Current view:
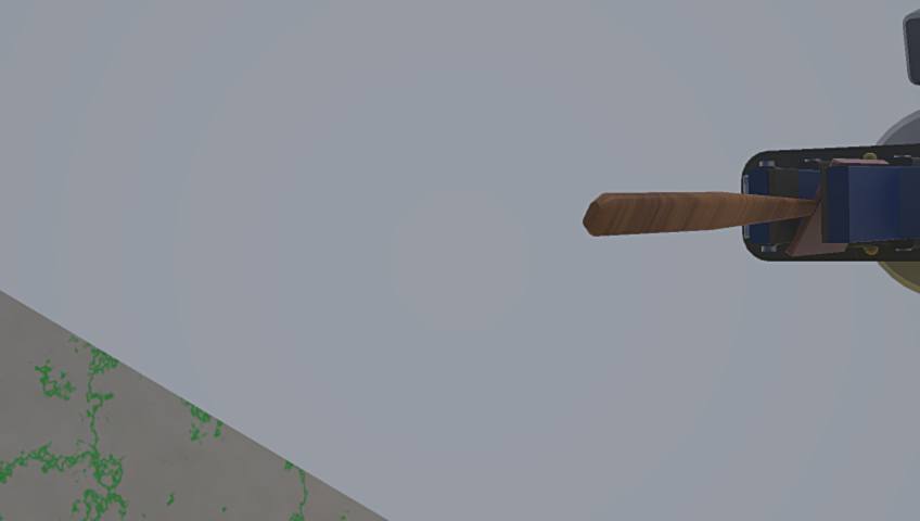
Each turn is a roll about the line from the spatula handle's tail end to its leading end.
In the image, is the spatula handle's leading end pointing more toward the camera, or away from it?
Toward
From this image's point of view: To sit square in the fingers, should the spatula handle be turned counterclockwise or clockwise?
Counterclockwise
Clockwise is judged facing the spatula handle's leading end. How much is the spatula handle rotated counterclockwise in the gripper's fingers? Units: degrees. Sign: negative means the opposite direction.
-30
